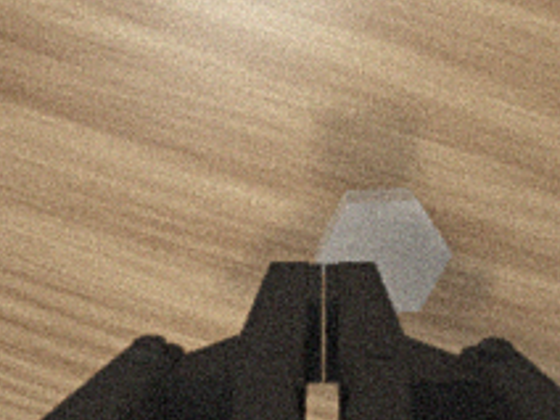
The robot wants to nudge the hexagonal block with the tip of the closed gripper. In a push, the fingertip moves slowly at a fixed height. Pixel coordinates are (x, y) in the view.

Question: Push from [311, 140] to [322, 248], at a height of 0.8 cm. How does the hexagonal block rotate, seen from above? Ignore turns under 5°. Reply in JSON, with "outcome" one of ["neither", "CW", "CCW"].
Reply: {"outcome": "CCW"}
